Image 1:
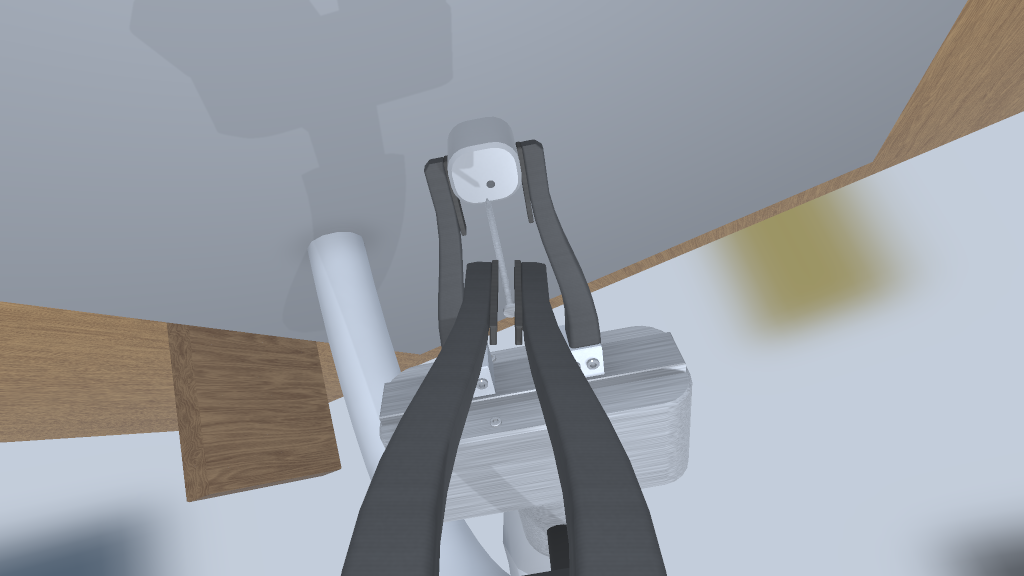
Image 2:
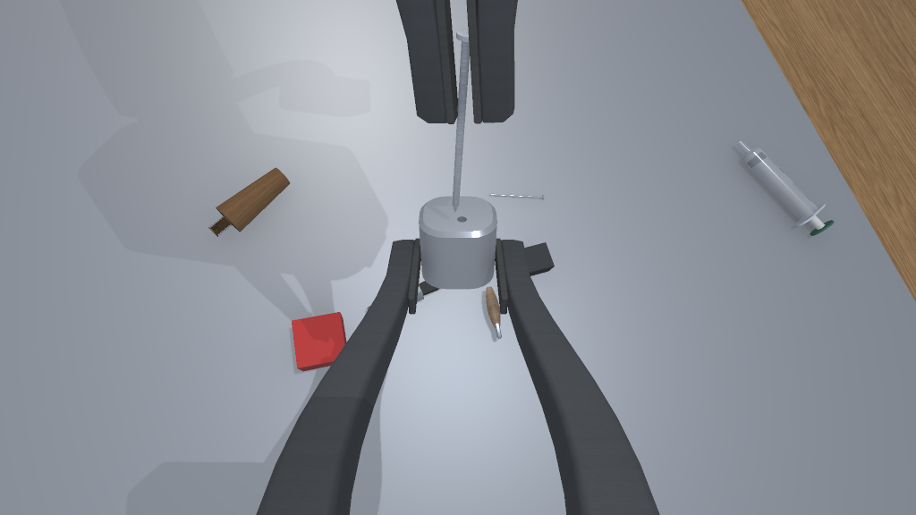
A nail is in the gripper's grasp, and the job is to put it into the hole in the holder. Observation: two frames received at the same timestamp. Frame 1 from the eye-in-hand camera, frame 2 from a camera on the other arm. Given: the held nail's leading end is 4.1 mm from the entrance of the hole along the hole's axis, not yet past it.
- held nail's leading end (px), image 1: (486,198)
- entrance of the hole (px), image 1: (490,184)
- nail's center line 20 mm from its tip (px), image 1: (495,239)
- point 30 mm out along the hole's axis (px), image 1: (497,237)
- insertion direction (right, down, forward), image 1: [-0.09, -0.64, 0.76]
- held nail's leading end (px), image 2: (455,212)
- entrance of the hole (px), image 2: (462,219)
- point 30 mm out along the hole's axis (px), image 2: (462,119)
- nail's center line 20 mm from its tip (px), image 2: (459,150)
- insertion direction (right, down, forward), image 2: [0.00, 0.77, 0.64]
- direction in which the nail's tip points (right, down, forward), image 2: [-0.05, 0.69, 0.73]
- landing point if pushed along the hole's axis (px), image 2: (455,224)
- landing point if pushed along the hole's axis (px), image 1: (486,191)

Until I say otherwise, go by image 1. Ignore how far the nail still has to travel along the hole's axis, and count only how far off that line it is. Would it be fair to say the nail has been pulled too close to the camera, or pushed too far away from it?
pushed

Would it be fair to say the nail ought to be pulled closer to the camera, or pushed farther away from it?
pulled

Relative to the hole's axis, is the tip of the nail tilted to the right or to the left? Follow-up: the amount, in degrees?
4 deg left

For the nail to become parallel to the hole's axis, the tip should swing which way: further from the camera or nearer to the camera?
further

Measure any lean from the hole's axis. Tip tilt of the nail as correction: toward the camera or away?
As correction, the tip should be tilted 6° away from the camera.

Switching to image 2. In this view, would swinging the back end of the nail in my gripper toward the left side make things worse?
No

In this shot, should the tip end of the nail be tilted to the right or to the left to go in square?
It should be tilted to the right.
